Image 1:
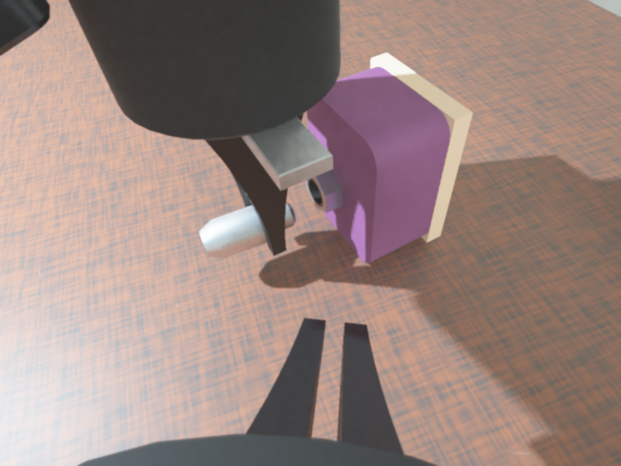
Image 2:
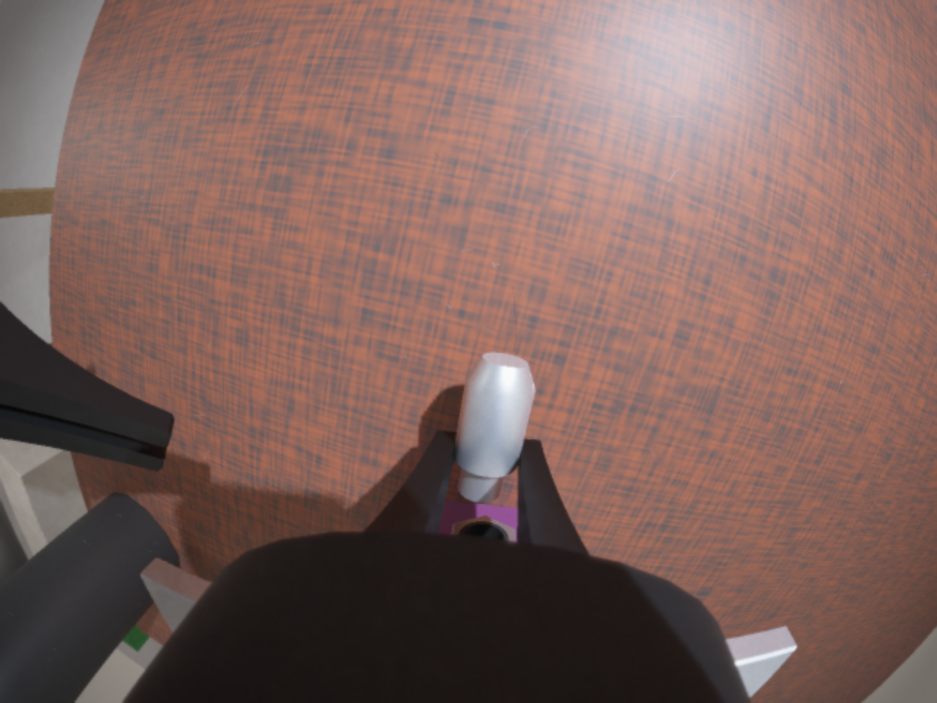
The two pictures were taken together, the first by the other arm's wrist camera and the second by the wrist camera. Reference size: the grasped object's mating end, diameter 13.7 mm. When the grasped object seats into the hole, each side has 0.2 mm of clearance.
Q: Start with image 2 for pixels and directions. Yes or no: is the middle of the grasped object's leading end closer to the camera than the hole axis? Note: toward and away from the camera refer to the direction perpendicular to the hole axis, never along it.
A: no
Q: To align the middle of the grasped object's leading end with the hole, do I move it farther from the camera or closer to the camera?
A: closer
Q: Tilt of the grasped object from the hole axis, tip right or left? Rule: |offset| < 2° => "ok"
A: left
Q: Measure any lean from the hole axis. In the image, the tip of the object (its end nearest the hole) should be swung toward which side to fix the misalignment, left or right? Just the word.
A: right
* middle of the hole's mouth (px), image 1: [315, 192]
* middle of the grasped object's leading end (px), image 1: [292, 212]
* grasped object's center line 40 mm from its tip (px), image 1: [216, 239]
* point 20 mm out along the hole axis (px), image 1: [280, 206]
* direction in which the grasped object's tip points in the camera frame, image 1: [0.91, -0.35, 0.22]
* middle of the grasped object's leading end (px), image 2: [477, 494]
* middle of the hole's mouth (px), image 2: [483, 537]
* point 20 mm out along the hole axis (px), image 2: [489, 490]
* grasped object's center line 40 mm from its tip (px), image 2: [501, 381]
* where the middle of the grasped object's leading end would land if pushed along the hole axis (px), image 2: [474, 529]
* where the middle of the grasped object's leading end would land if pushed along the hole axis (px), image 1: [318, 200]
